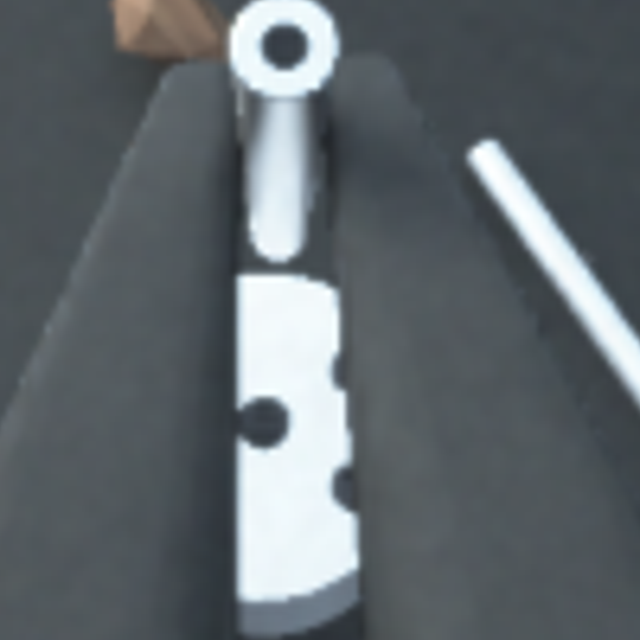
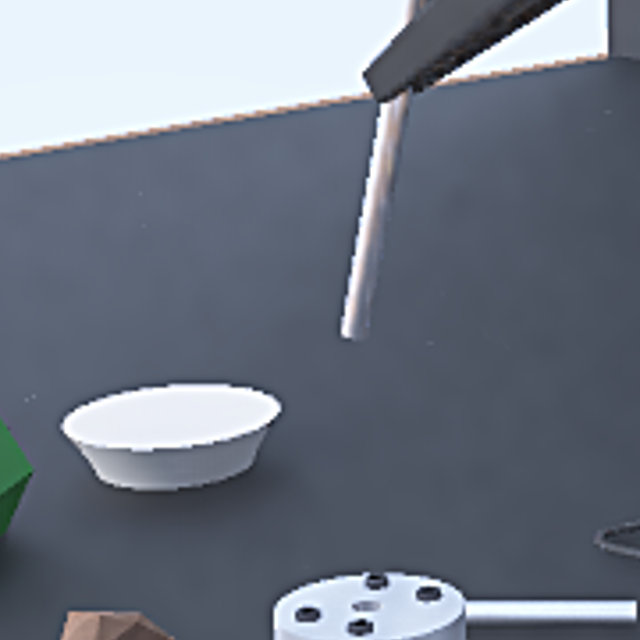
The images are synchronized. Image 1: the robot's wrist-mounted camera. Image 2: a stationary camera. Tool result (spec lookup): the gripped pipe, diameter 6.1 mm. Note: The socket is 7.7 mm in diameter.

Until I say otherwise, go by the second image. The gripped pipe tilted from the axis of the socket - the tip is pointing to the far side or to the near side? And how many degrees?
far side, 9°

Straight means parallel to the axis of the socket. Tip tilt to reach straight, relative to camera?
9° toward the camera.

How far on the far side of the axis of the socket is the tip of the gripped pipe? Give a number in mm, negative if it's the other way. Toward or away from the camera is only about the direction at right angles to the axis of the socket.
4

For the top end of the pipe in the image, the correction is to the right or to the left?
left

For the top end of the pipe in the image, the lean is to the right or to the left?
right
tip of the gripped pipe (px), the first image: [279, 230]
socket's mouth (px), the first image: [264, 422]
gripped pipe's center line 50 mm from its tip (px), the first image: [281, 155]
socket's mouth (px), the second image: [367, 606]
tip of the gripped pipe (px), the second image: [354, 333]
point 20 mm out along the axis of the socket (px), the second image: [362, 527]
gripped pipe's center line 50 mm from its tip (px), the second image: [392, 126]
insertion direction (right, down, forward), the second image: [0.09, 0.92, 0.38]
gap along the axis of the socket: 66 mm
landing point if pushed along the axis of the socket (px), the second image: [369, 600]
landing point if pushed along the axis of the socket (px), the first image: [287, 409]

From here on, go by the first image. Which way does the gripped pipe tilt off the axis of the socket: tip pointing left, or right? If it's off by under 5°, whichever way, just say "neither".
neither

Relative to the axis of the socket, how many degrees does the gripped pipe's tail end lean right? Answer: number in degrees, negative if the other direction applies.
0
